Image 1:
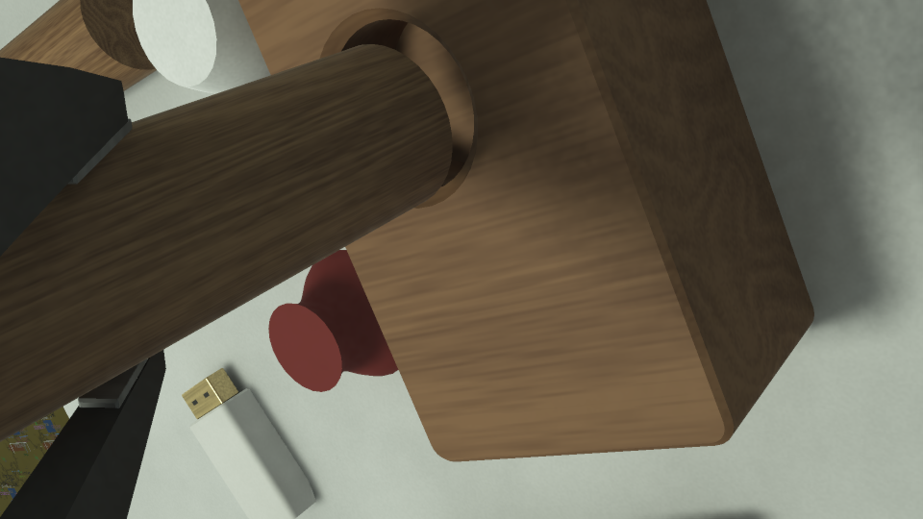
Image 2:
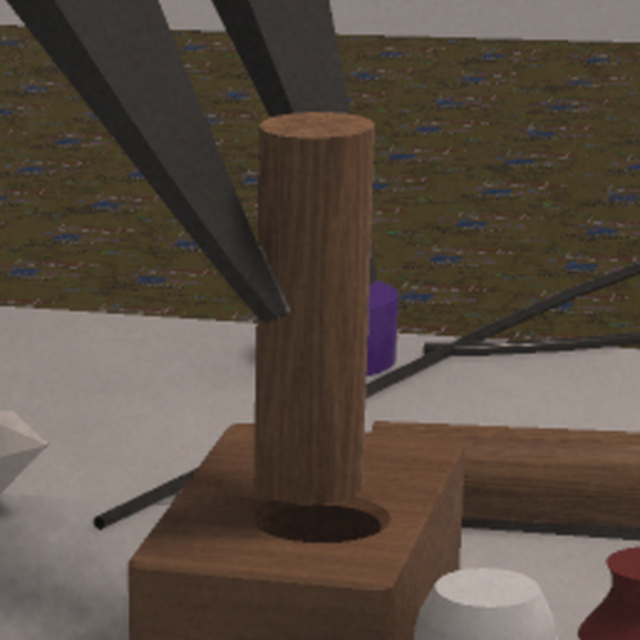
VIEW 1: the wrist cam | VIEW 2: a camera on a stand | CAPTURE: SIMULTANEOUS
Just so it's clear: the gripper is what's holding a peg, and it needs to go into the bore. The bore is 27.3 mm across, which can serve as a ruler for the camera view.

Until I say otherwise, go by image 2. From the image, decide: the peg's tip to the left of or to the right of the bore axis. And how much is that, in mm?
Left, 3 mm
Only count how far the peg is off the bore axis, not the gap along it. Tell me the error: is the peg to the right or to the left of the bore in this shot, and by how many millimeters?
To the left, 3 millimeters
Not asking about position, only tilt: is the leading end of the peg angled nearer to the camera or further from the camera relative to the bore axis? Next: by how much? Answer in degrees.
0°
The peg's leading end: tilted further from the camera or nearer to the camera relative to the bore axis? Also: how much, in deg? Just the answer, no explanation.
0°
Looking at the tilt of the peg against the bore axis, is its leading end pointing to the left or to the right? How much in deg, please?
0°
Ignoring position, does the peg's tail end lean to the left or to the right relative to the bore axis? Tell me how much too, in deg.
0°
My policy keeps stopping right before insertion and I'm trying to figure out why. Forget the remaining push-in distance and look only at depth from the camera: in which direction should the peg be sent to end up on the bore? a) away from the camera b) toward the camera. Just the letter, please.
b
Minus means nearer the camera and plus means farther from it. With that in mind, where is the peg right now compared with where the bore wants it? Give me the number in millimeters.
+2 mm
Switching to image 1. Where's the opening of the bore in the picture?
(392, 111)
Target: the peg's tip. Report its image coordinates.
(383, 128)
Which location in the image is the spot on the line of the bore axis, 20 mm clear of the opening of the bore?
(303, 149)
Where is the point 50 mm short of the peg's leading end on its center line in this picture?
(94, 257)
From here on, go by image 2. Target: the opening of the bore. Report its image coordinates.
(320, 517)
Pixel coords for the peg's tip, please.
(307, 485)
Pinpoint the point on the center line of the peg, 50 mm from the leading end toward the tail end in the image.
(313, 271)
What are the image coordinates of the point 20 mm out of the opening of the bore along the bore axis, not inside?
(322, 434)
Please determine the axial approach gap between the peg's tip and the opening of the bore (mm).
7 mm
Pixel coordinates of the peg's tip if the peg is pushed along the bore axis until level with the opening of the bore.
(307, 514)
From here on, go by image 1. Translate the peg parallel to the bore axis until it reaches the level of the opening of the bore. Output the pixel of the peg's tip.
(412, 115)
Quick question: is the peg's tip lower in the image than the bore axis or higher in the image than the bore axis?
Lower
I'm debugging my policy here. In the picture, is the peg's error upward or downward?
Downward
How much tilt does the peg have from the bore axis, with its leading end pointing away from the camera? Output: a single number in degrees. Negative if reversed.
0
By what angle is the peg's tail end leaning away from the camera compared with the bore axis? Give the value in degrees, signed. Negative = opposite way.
0
